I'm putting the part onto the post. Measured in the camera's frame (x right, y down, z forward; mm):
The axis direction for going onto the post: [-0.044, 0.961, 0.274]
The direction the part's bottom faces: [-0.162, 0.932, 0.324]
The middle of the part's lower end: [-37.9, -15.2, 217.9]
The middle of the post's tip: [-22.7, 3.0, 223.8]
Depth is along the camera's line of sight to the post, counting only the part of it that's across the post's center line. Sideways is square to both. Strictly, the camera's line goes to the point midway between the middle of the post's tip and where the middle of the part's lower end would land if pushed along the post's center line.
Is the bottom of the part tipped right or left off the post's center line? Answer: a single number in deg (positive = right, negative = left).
-6

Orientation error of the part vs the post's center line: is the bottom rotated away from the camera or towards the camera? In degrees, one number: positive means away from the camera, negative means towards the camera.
4

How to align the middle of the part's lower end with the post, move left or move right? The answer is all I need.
Right
